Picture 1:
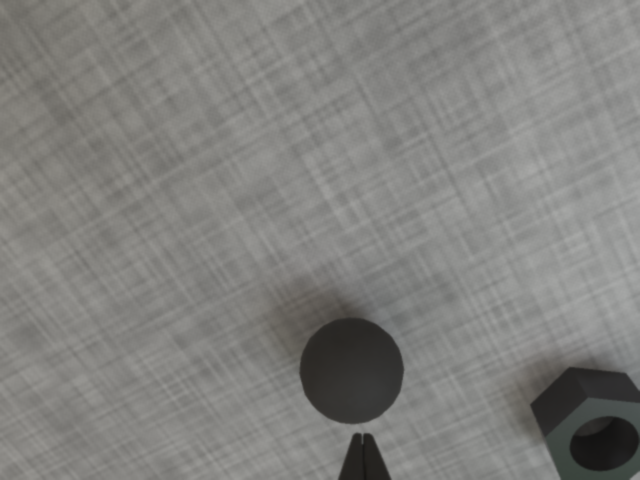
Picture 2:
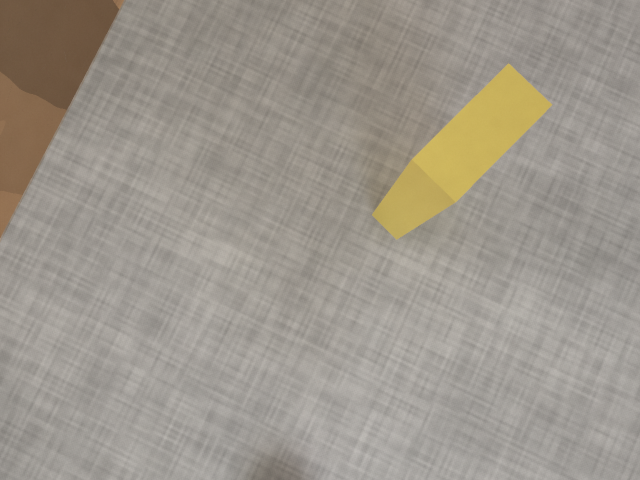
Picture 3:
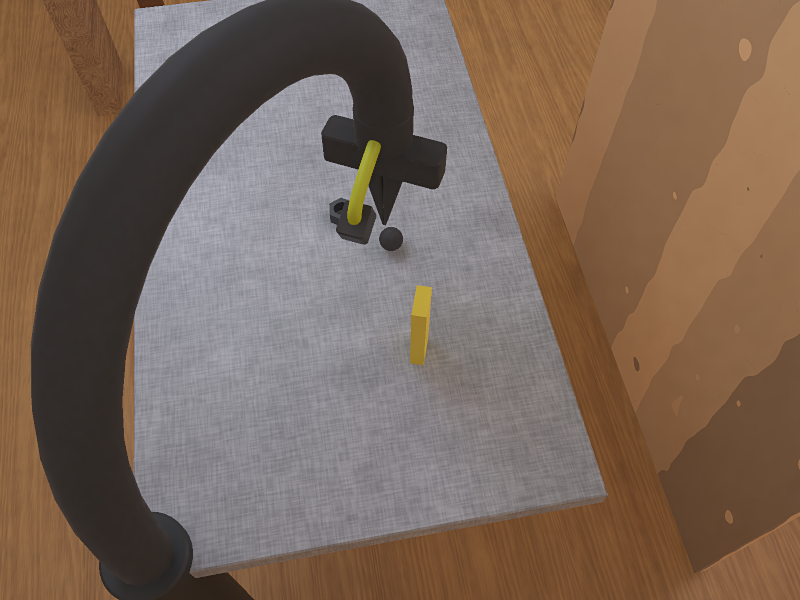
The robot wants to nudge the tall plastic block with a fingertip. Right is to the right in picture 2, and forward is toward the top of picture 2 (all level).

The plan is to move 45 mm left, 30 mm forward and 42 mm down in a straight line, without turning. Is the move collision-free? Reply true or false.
true
